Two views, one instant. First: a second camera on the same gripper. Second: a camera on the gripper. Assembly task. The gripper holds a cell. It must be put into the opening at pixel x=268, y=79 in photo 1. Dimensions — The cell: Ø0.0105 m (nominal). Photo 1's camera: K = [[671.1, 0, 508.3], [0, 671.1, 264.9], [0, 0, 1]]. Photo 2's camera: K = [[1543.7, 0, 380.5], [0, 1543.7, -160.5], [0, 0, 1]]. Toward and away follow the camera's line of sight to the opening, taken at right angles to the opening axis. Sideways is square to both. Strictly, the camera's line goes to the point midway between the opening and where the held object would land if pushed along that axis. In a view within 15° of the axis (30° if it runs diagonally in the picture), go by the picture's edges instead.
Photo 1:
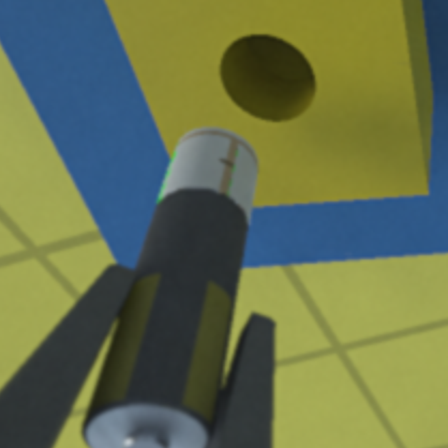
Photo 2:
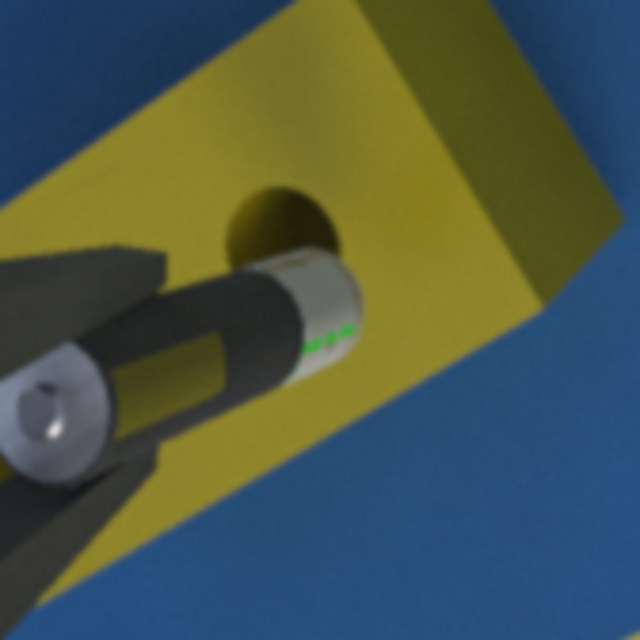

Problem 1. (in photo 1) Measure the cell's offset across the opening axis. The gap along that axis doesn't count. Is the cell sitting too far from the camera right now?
Yes
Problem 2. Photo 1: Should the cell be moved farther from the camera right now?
No
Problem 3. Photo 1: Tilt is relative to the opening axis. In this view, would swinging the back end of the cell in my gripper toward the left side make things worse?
No
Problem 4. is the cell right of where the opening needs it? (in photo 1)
no
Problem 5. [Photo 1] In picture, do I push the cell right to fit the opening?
Yes
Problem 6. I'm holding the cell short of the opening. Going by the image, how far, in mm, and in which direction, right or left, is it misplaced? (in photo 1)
1.0 mm, left
